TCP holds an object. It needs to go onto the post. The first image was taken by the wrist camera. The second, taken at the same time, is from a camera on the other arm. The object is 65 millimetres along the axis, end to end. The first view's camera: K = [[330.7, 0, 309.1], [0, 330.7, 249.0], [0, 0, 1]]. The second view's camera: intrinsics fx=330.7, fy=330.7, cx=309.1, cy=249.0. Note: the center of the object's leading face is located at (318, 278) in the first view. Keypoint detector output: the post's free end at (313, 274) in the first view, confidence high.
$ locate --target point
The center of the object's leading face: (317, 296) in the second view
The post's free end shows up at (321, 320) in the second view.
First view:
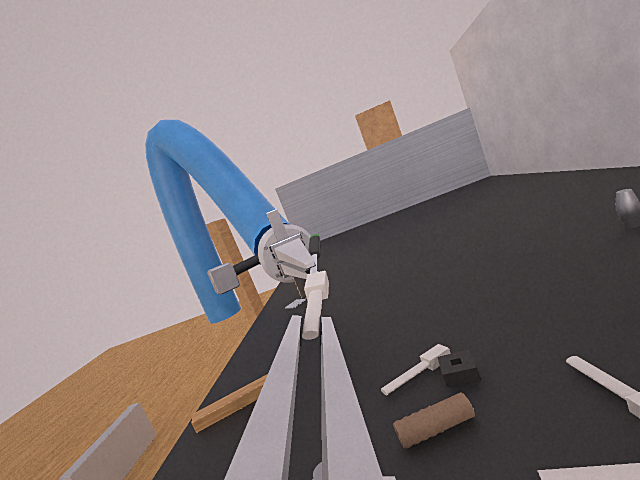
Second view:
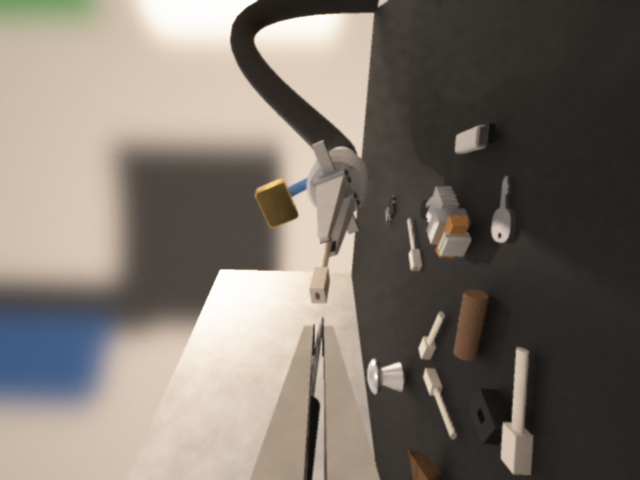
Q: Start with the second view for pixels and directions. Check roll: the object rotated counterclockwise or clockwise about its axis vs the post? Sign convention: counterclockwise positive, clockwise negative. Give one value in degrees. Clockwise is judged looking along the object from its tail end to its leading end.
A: -6
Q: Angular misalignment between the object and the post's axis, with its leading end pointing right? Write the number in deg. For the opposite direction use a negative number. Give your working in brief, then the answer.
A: Leading end at (317, 296)
50 mm back along its center line: (327, 250)
If it were straight, that would be at (324, 254)
The difference has a component of 1.6 px right
At about 1.38 px/mm, that's 1.6 / 1.38 = 1.2 mm
Its tail end leans asin(1.2 / 50) = 1° that way, so its leading end points left
Answer: -1
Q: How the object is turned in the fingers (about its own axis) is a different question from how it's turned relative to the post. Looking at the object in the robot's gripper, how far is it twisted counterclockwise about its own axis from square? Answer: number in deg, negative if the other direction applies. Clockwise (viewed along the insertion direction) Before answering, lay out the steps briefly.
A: Across its leading end, its midline runs from (310, 296) to (325, 296)
Square in the fingers, that would run from (310, 297) to (324, 294)
So it's rolled about 17° counterclockwise
Answer: 17
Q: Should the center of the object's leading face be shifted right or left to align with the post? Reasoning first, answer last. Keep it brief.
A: Leading end at (317, 296), post at (321, 320)
Gap along the axis ≈ 27.4 mm
Pushed straight on, it lands at (312, 327)
Its miss has a component of 8.1 px left
Scale that way ≈ 1.91 px/mm
Offset = 8.1 / 1.91 = 4.2 mm
Answer: Right
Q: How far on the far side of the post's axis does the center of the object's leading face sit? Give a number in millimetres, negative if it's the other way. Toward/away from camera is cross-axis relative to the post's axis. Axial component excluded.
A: 6.1
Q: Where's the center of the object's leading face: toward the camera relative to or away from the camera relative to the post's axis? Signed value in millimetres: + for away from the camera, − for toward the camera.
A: 6.1
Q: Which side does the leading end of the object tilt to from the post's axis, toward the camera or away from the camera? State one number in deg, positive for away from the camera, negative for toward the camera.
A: 5
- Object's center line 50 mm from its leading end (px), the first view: (312, 318)
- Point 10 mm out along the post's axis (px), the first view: (313, 279)
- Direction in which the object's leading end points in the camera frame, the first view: [0.08, -0.32, 0.95]
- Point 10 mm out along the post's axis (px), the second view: (323, 308)
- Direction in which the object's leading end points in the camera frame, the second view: [-0.16, 0.55, -0.82]
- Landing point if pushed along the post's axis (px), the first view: (318, 265)
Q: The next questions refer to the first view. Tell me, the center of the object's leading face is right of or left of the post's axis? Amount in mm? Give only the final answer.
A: Right, 3.3 mm
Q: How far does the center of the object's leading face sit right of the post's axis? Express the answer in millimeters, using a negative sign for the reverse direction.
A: 3.3
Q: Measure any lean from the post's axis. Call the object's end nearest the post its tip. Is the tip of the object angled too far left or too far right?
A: Too far right
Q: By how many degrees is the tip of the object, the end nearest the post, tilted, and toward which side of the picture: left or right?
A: 3° to the right
